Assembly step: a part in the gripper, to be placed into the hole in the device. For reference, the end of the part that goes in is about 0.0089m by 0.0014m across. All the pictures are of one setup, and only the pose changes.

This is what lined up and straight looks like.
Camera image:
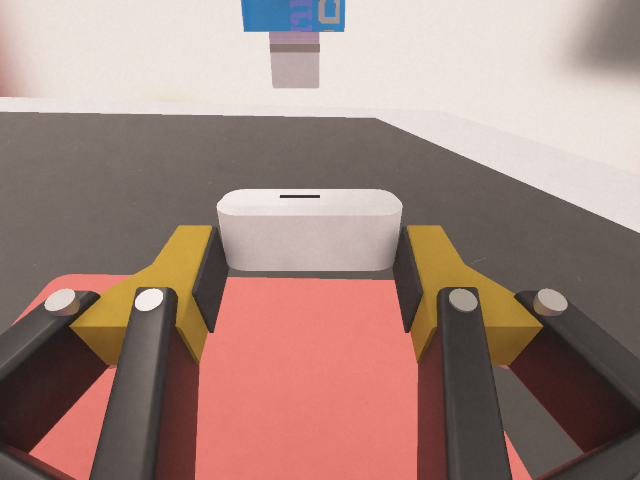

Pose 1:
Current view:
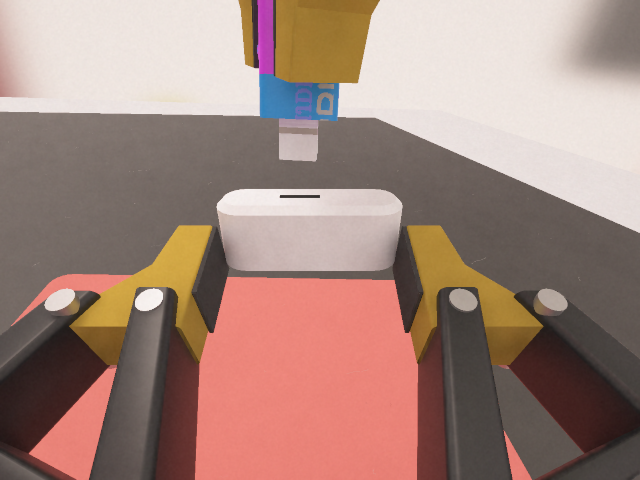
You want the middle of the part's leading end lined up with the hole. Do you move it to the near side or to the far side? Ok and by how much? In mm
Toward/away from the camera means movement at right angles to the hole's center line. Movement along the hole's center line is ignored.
near side, 8.4 mm
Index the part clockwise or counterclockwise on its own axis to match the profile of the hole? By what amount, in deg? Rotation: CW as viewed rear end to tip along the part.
counterclockwise, 5°
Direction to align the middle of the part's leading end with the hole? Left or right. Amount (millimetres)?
right, 0.2 mm
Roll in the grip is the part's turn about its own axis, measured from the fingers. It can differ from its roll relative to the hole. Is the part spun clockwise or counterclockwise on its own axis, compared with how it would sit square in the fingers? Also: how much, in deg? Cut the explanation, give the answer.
clockwise, 31°
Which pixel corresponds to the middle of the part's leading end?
(298, 160)
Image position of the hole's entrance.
(299, 196)

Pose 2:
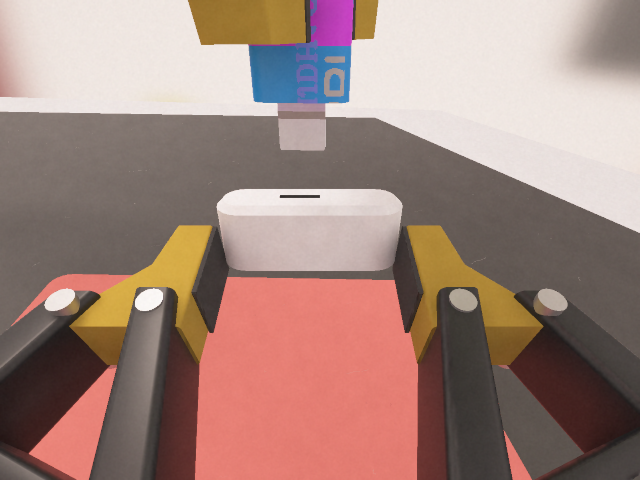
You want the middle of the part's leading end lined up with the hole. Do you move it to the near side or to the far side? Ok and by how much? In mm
far side, 3.2 mm
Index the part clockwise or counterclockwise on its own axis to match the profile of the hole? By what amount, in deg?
counterclockwise, 3°
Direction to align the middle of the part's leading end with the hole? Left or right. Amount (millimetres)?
left, 0.9 mm
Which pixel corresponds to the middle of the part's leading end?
(302, 149)
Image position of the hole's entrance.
(299, 196)

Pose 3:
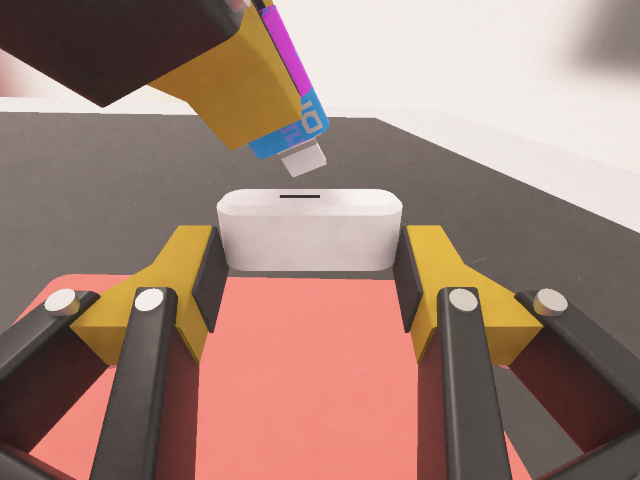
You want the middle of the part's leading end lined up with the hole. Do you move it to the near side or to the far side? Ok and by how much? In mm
near side, 6.8 mm
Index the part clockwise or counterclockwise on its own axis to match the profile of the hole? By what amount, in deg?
0°
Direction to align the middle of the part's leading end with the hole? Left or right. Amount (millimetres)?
left, 2.4 mm
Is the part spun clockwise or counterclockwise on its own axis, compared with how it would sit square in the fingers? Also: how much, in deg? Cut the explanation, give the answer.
0°
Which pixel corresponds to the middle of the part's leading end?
(309, 169)
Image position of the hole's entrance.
(299, 196)

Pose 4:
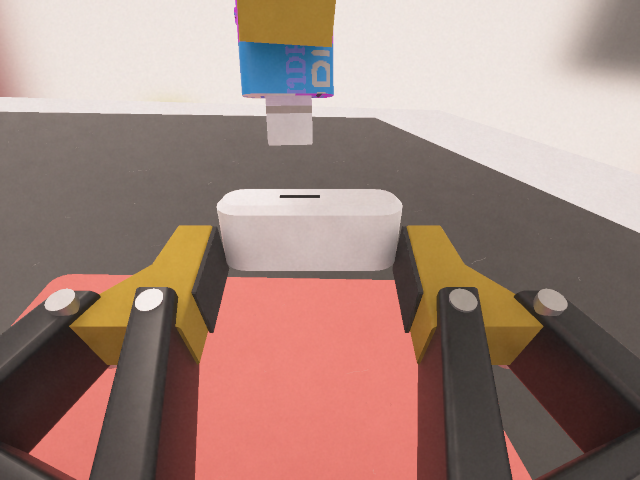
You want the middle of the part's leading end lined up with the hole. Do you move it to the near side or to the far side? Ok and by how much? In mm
far side, 1.9 mm
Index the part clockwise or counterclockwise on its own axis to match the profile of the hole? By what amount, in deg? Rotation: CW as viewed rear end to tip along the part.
clockwise, 8°
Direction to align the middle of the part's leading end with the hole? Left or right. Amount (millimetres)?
right, 1.6 mm
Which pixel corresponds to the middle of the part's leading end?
(290, 145)
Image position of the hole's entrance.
(299, 196)

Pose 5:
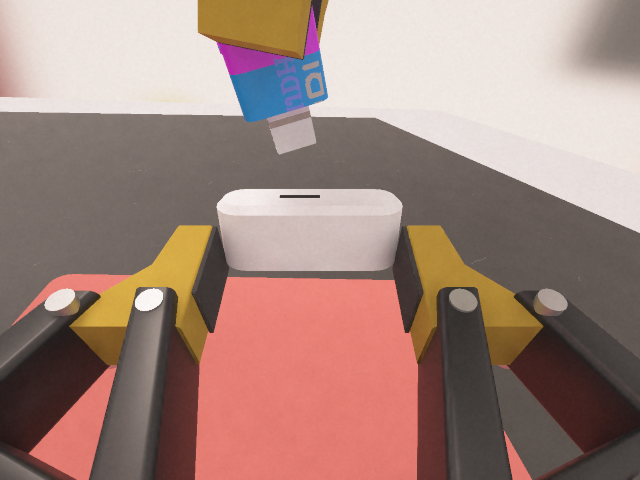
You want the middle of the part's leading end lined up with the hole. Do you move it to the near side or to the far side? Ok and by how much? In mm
near side, 4.7 mm
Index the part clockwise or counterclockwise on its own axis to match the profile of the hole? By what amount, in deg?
clockwise, 14°
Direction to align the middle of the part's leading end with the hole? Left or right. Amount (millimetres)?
right, 0.3 mm
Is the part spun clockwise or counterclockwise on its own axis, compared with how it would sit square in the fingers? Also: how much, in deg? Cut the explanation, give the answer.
counterclockwise, 15°
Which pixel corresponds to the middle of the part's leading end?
(296, 147)
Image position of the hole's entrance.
(299, 196)

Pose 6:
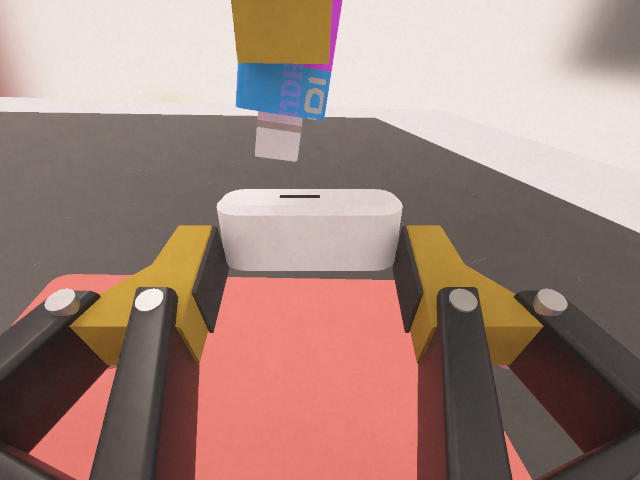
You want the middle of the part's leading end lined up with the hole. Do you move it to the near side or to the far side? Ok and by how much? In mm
near side, 0.6 mm
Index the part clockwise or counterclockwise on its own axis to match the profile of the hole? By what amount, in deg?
clockwise, 6°
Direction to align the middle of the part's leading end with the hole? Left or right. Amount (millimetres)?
right, 4.7 mm
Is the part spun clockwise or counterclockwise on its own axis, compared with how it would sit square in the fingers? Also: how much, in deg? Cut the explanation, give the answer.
0°
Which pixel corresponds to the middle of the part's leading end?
(276, 158)
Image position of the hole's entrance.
(299, 196)

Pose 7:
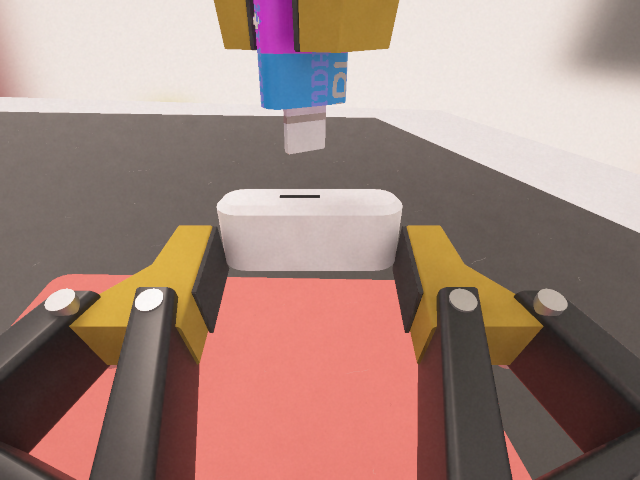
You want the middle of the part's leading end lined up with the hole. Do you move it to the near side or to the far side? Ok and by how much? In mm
near side, 0.1 mm
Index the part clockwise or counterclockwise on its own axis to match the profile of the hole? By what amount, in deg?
clockwise, 32°
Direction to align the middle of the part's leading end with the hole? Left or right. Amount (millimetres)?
left, 1.5 mm
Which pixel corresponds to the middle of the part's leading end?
(305, 150)
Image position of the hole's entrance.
(299, 196)
